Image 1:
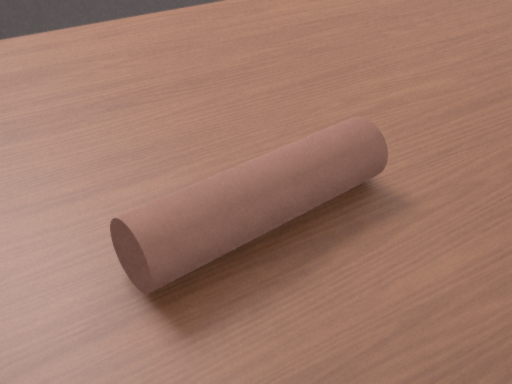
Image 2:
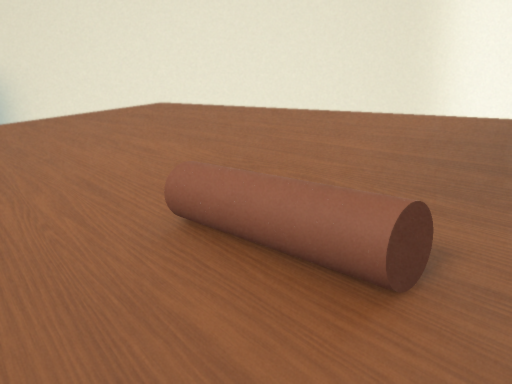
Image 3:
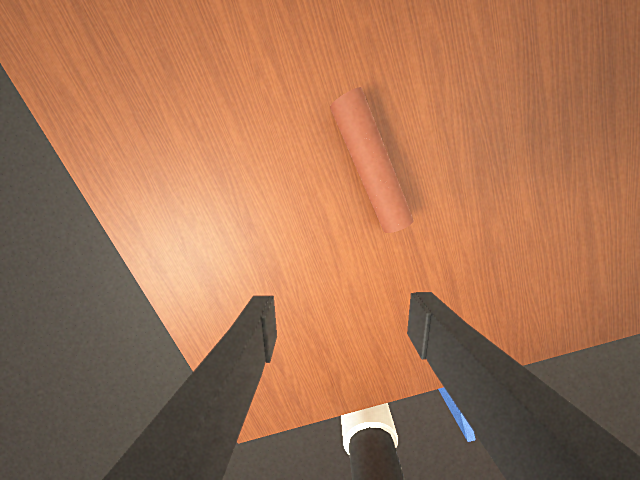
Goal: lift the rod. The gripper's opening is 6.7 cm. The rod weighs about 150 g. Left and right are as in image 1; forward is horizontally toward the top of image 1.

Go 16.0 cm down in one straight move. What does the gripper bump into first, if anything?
Nothing
